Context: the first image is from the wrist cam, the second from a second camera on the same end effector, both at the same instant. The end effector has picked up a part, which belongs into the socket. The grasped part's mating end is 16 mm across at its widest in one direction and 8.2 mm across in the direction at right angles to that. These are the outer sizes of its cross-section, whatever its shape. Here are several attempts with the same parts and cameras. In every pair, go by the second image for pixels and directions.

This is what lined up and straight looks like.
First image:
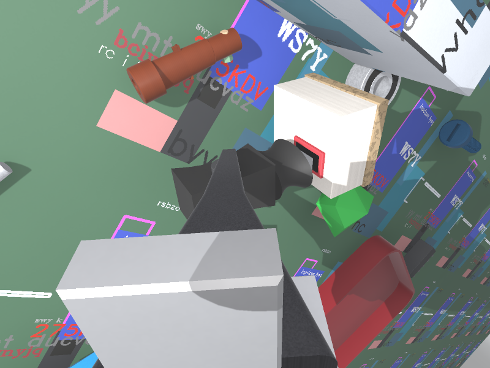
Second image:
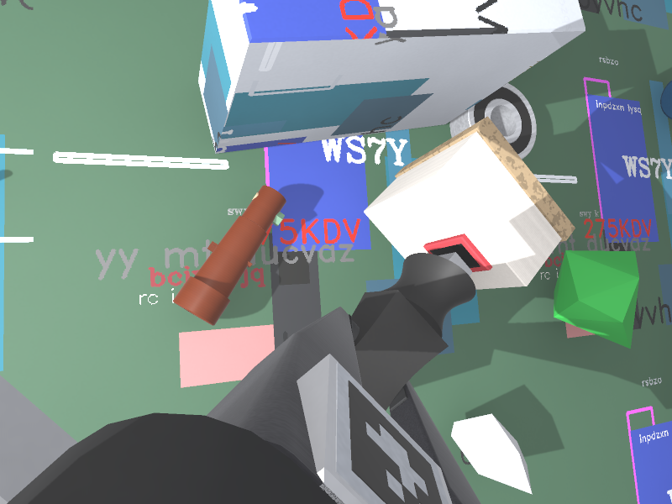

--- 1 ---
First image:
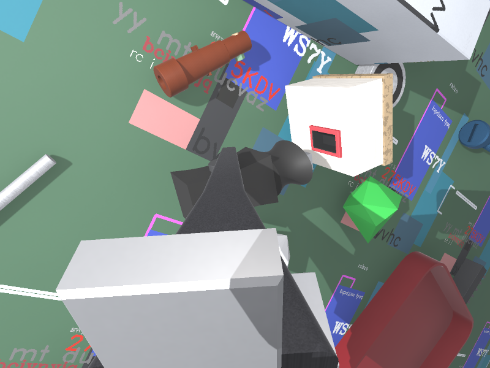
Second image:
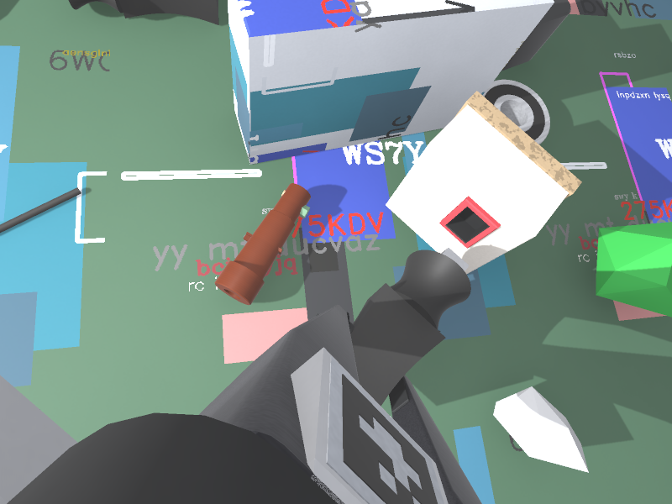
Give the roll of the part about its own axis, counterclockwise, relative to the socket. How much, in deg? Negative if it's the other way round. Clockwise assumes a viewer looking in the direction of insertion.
1
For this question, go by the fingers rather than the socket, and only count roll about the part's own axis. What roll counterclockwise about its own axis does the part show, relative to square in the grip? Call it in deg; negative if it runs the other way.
15
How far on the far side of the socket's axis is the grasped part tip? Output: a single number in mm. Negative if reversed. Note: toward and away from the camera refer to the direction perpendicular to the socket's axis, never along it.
-2.7
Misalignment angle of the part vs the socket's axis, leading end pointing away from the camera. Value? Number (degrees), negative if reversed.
0
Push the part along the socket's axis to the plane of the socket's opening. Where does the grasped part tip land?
[477, 228]

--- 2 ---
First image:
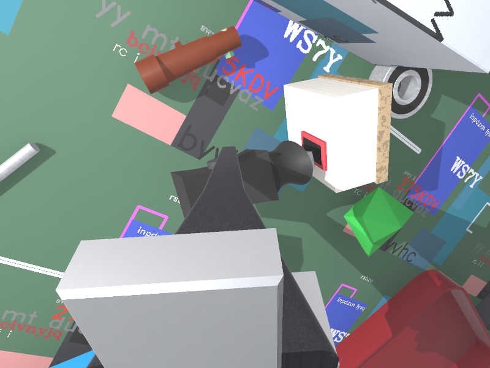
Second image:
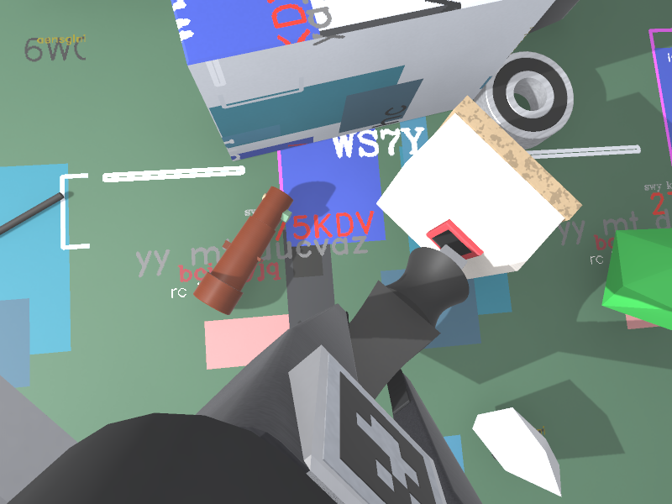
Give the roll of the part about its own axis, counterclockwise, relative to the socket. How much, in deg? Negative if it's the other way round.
13
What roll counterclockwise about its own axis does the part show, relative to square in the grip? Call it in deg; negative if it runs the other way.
24
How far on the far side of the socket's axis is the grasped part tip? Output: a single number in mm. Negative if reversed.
2.0
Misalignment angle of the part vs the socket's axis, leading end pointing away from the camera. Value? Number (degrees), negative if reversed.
9
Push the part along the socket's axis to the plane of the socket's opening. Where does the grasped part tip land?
[457, 253]

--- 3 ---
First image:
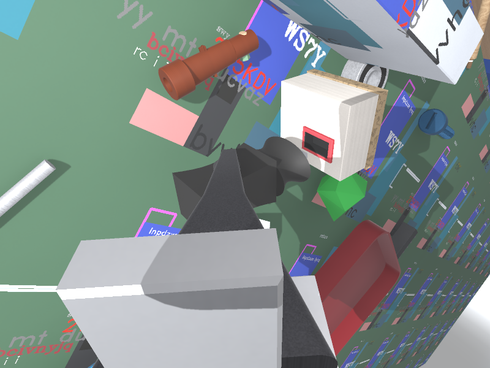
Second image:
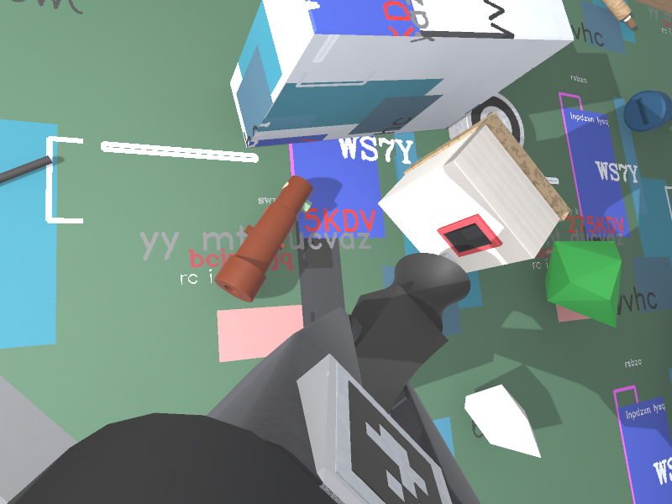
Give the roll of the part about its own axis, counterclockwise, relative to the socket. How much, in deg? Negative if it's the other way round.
0
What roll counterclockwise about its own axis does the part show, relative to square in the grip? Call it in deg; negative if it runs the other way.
0
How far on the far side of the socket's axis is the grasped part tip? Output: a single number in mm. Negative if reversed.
-5.2
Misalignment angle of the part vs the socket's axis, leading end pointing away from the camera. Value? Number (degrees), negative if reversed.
3
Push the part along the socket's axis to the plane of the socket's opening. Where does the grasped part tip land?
[468, 228]

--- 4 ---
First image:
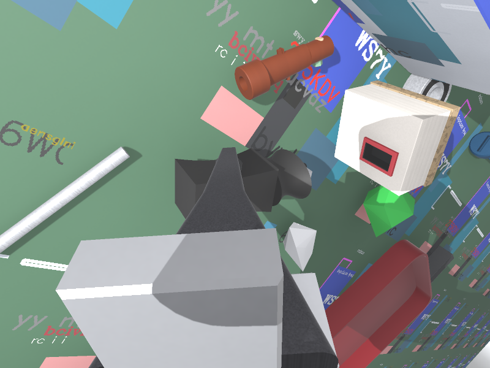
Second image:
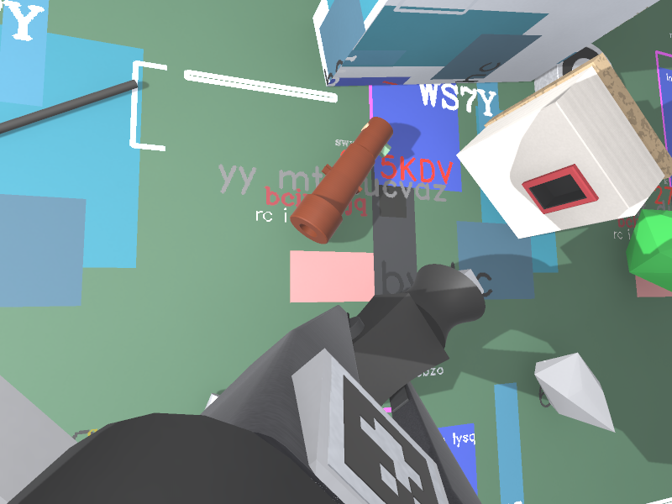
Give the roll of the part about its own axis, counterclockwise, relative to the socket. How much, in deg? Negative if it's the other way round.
0
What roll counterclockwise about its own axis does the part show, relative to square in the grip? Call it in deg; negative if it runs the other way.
0
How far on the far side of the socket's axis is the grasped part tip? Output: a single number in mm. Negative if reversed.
9.0
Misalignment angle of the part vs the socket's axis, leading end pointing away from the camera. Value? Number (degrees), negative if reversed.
3
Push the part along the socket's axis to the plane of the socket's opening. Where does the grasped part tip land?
[535, 200]

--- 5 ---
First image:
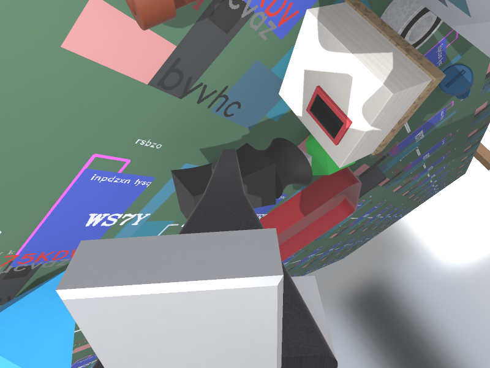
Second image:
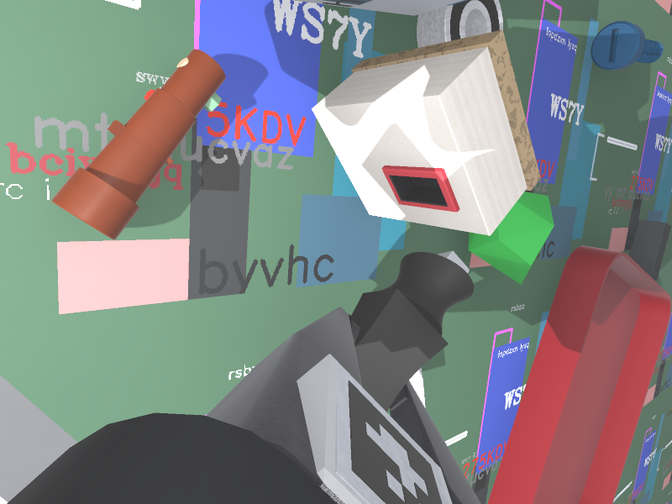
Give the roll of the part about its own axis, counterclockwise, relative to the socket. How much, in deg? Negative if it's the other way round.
25
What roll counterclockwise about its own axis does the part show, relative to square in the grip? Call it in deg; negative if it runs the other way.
0
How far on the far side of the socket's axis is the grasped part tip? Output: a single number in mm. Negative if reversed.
21.1
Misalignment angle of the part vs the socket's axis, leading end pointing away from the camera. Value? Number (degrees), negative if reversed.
0
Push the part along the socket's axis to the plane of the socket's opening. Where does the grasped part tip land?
[446, 262]
